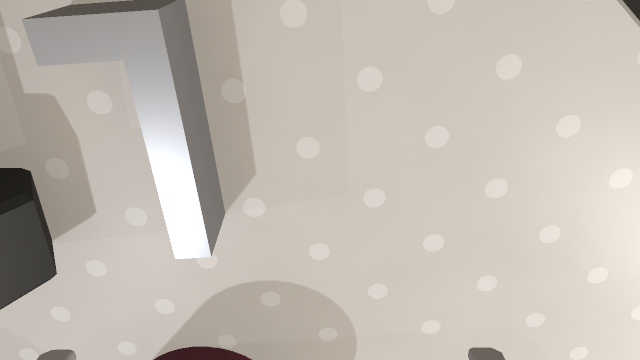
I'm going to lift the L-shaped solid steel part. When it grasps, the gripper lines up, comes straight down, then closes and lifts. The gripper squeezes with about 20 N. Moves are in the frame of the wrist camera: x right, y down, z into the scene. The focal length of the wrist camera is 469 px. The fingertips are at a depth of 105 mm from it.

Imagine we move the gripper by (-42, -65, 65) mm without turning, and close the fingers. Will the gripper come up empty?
No
